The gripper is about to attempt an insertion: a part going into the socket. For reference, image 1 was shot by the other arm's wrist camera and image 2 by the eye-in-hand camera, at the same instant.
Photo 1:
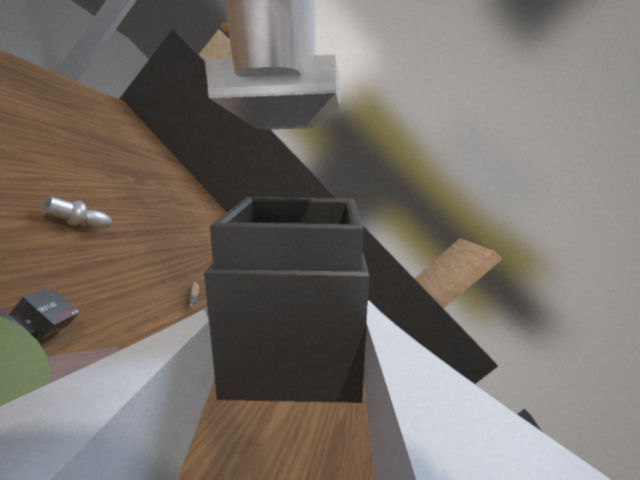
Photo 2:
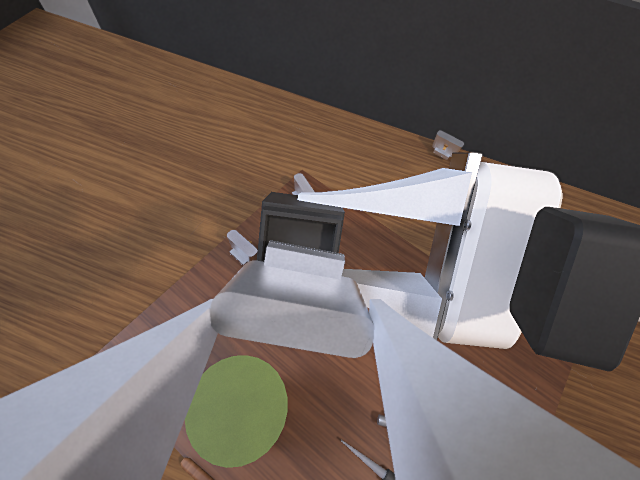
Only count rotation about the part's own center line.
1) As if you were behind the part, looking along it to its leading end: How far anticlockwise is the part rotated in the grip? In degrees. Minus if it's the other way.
-11

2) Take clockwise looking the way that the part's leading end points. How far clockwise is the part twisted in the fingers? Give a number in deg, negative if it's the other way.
11

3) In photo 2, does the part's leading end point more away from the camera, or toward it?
Away
